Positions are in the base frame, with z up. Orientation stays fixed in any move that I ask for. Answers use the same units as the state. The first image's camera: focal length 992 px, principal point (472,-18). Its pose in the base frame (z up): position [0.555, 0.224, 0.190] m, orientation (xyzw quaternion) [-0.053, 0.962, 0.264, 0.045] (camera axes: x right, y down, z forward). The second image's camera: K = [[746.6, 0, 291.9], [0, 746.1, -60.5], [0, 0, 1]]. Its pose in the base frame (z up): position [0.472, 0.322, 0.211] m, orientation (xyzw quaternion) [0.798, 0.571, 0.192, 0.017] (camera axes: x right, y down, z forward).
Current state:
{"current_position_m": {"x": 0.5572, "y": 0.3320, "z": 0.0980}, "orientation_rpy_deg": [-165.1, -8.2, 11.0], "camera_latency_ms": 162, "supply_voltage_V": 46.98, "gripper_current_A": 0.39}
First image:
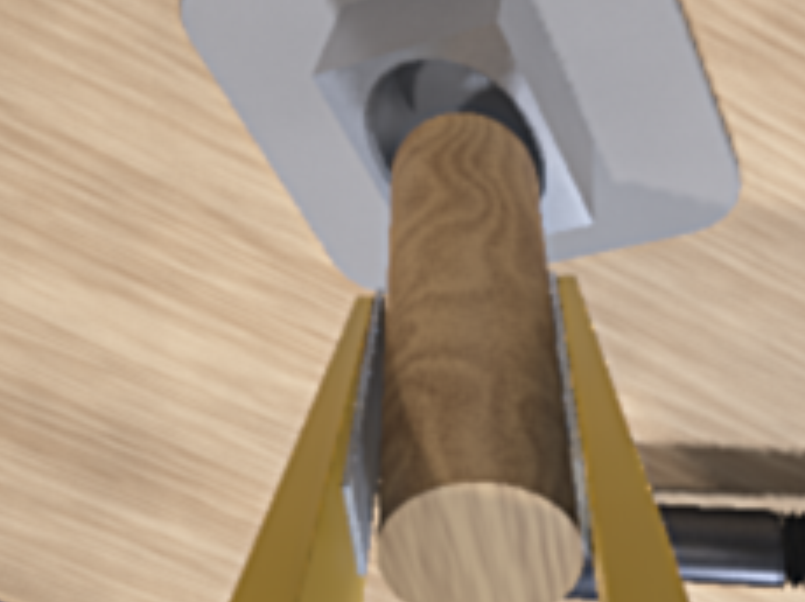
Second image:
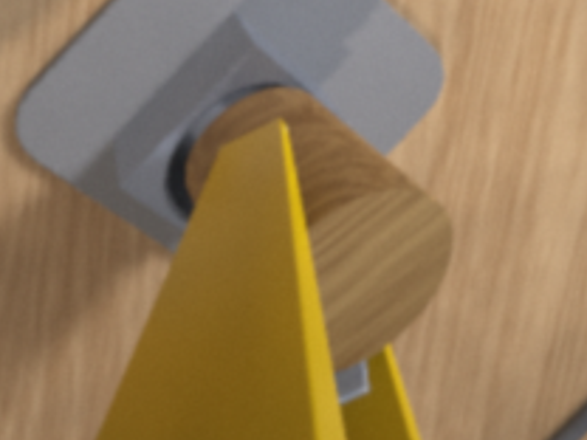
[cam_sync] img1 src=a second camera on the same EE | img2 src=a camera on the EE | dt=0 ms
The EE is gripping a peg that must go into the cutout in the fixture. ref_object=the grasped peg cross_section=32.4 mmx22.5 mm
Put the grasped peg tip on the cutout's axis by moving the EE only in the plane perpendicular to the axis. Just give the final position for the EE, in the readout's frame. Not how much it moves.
{"x": 0.5595, "y": 0.3282, "z": 0.0980}
